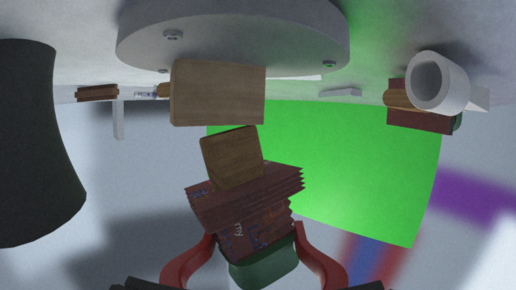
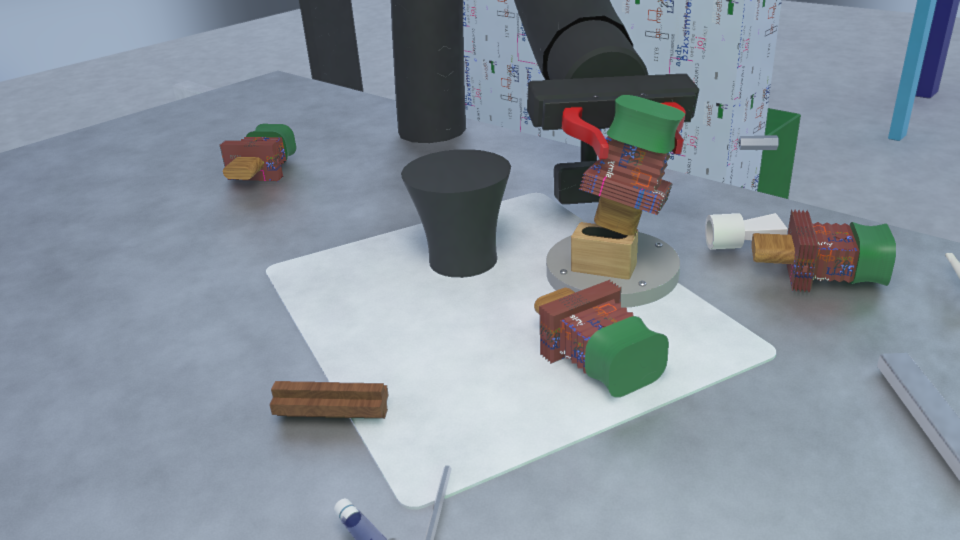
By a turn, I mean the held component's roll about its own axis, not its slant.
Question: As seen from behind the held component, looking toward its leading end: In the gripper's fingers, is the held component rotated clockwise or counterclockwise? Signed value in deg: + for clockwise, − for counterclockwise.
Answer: 32
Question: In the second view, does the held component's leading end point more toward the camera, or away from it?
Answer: away
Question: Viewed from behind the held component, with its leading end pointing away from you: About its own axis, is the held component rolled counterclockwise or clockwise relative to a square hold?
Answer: clockwise
